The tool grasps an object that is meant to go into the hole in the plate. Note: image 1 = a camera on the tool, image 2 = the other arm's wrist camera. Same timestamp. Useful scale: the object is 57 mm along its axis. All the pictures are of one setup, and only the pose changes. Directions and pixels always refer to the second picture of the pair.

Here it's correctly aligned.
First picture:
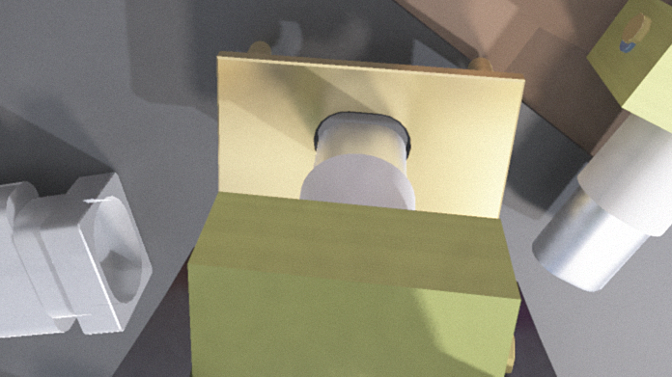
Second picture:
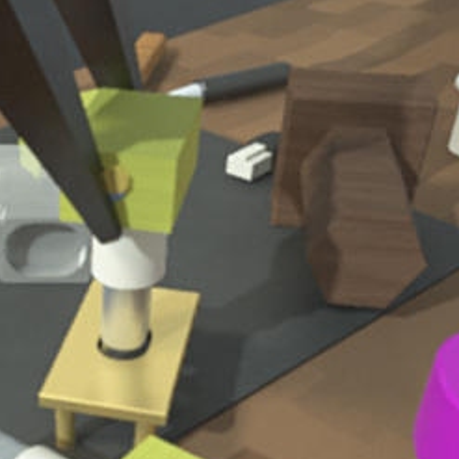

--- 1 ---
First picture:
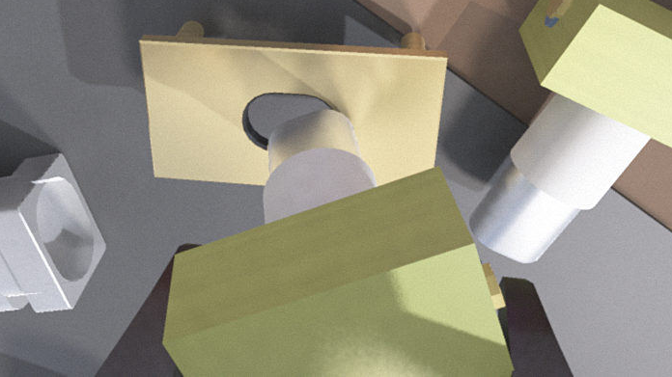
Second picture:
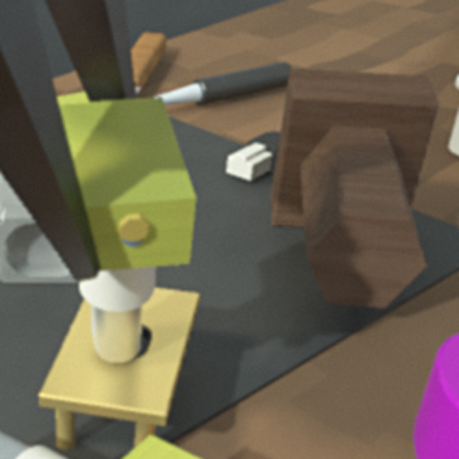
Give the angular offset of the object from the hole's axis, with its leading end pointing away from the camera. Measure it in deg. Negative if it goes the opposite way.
11

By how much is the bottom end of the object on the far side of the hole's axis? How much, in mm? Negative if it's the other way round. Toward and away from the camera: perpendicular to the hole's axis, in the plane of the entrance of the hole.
-4.2

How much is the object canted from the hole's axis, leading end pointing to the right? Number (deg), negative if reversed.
1

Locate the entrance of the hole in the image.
(125, 340)

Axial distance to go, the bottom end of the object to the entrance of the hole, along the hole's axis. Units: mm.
2.5 mm
